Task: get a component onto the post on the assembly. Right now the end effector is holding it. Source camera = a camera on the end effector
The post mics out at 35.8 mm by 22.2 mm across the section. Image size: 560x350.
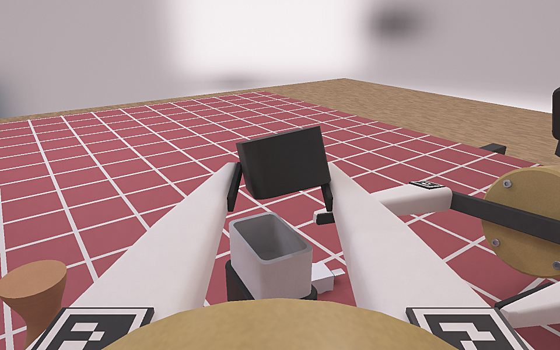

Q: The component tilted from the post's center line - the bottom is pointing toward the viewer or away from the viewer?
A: toward

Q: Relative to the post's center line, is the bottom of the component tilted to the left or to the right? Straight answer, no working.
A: right

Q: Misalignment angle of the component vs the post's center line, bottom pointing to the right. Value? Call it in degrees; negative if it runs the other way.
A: 12

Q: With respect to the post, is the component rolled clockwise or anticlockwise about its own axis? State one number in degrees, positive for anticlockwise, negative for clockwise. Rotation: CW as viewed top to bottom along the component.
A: -16

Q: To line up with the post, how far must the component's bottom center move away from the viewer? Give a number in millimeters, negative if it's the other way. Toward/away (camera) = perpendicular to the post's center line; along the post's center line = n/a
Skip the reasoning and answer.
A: -5.6

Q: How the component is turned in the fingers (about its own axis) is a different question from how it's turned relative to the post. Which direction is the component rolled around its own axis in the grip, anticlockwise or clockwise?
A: anticlockwise

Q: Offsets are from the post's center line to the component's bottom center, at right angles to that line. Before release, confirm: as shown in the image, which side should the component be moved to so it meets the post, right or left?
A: Left

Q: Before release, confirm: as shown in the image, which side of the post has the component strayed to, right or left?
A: Right

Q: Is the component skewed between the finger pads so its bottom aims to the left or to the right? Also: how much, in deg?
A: right, 12°
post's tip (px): [268, 234]
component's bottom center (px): [285, 185]
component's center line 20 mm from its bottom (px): [274, 135]
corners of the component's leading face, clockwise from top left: [245, 187], [306, 172], [336, 181], [256, 202]
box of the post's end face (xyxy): [226, 210, 316, 266]
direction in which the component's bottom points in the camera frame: [0.22, 0.97, 0.12]
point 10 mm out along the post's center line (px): [268, 212]
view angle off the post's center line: 59°
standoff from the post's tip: 19.3 mm
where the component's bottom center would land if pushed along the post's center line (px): [284, 227]
